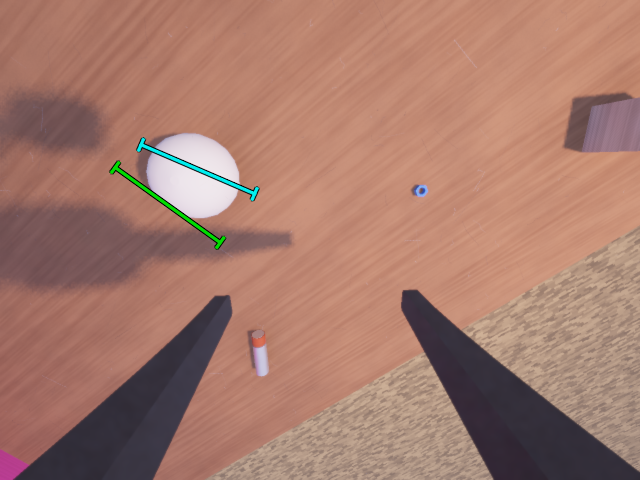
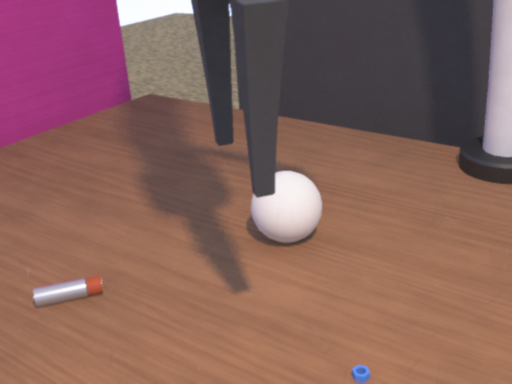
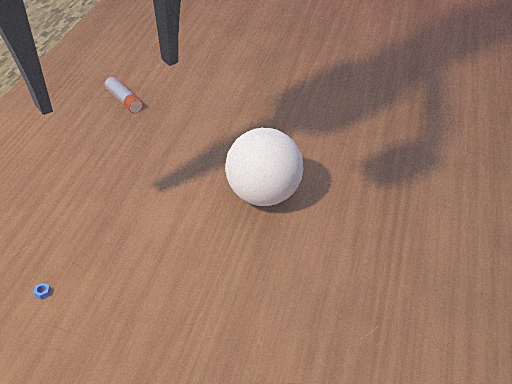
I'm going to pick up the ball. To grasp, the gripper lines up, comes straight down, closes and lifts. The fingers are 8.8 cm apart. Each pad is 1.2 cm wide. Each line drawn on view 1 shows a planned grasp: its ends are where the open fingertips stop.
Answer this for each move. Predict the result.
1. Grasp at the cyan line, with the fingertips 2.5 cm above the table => It's held firmly, and lifts cleanly.
